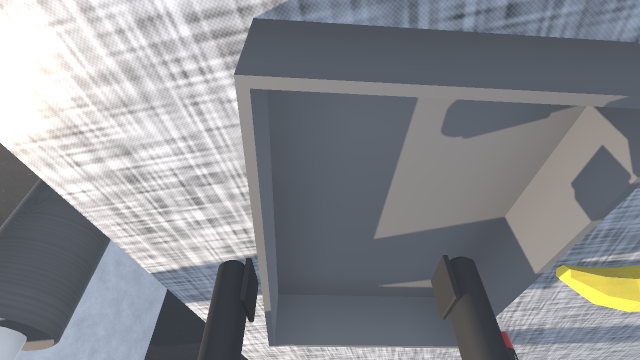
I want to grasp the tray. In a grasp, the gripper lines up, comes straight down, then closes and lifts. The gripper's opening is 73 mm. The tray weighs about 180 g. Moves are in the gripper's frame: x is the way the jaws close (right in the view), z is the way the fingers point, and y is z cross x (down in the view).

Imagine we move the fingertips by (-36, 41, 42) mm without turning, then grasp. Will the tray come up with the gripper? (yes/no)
yes

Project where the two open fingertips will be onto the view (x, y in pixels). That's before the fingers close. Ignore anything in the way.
(212, 240) and (338, 238)

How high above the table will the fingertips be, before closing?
15 mm
